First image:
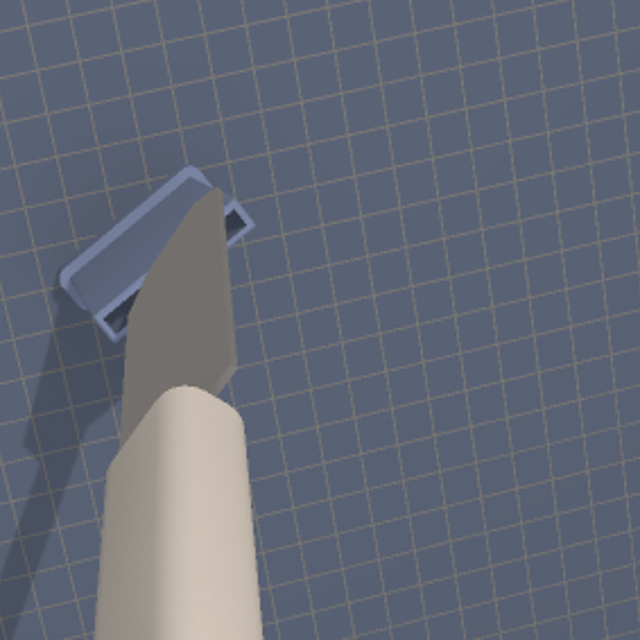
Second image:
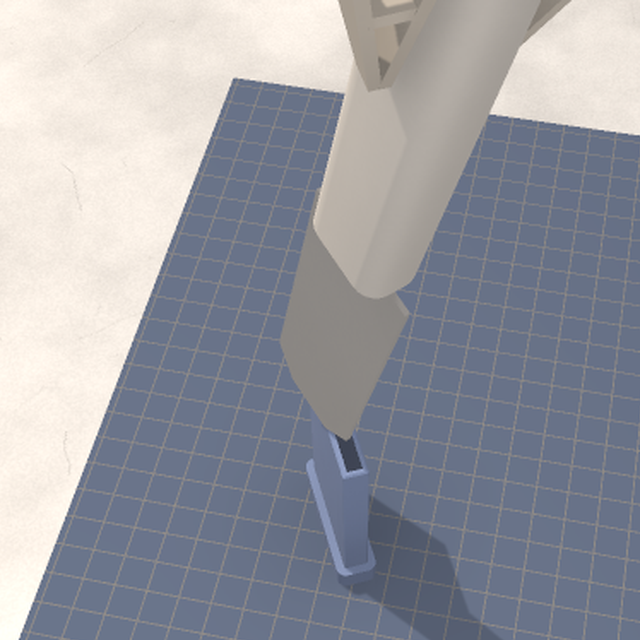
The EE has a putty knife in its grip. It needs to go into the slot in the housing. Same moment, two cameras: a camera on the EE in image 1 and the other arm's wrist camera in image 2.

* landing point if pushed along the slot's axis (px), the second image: (310, 409)
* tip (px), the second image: (309, 402)
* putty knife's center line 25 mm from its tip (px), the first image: (173, 297)
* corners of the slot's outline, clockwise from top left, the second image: (314, 368), (329, 365), (362, 468), (346, 472)
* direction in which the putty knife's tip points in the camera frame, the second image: [-0.16, 0.28, 0.95]
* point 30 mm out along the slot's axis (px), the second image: (335, 332)
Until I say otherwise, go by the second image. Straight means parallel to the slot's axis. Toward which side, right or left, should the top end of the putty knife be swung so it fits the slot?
left
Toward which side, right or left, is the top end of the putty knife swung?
right
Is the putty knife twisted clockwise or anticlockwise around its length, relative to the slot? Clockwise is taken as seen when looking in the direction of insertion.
anticlockwise
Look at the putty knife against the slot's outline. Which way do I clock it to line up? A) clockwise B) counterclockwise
A
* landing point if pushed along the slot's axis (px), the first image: (171, 233)
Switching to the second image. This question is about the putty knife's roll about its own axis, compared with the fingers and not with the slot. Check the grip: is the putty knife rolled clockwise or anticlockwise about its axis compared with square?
anticlockwise
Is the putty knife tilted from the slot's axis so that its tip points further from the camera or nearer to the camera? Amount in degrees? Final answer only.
14° further
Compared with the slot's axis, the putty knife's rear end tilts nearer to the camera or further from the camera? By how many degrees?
14° nearer
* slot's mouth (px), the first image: (174, 272)
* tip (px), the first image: (173, 236)
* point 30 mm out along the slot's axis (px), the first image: (207, 302)
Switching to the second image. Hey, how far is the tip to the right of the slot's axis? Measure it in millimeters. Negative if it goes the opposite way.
-6.0
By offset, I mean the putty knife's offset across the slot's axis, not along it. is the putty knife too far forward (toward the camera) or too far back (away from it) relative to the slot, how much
too far back, 2.2 mm
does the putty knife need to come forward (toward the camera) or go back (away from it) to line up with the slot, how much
forward, 2.2 mm
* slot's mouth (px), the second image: (337, 417)
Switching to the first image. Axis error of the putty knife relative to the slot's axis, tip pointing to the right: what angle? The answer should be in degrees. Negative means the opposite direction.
9
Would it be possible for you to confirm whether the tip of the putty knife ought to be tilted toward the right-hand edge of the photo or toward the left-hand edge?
It ought to be tilted toward the left-hand edge.
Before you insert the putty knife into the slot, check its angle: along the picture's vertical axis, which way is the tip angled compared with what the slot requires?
Up
